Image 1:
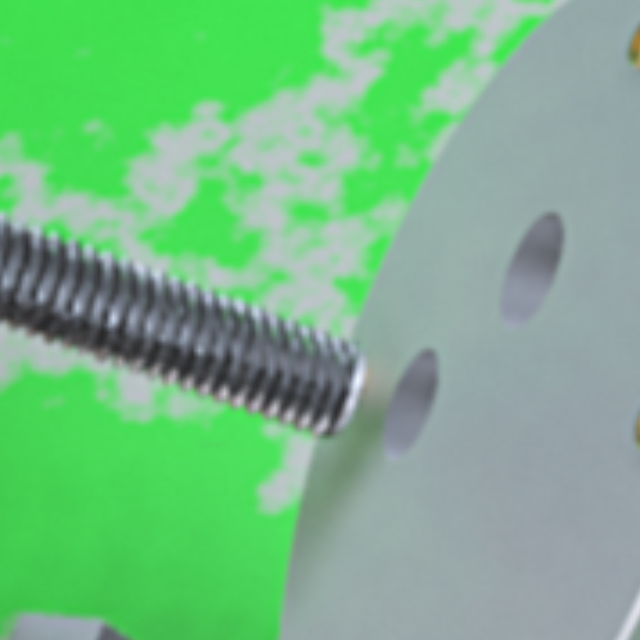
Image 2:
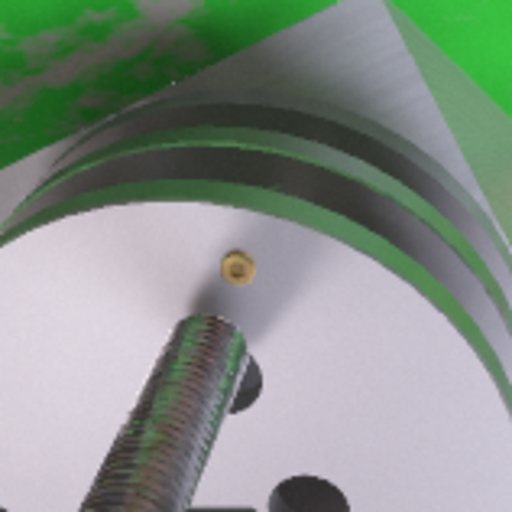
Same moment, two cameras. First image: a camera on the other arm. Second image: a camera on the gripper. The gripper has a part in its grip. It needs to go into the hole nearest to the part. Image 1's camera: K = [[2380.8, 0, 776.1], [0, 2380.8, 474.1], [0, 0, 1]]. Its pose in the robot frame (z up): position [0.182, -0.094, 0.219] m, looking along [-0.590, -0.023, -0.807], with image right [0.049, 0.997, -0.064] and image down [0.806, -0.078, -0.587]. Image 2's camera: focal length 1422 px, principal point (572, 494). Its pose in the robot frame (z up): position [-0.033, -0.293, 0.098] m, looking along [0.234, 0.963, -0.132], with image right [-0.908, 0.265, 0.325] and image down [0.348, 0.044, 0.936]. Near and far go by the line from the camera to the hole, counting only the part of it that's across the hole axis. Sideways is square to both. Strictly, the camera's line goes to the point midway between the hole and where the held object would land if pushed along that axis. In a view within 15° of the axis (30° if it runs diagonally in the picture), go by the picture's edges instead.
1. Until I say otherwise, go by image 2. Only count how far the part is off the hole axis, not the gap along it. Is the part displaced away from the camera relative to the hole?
No
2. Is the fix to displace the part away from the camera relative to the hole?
Yes
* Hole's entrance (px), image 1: (410, 403)
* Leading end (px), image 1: (343, 393)
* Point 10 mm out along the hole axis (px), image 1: (313, 368)
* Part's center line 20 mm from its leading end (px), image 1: (143, 321)
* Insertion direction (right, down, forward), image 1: [0.82, 0.31, 0.49]
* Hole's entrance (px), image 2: (218, 377)
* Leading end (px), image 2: (208, 348)
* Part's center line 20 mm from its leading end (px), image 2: (169, 434)
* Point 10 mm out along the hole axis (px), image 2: (201, 417)
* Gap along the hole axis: 4 mm
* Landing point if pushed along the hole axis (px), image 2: (216, 331)
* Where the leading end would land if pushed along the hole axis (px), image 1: (384, 407)
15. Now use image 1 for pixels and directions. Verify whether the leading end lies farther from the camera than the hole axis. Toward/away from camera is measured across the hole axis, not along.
Yes
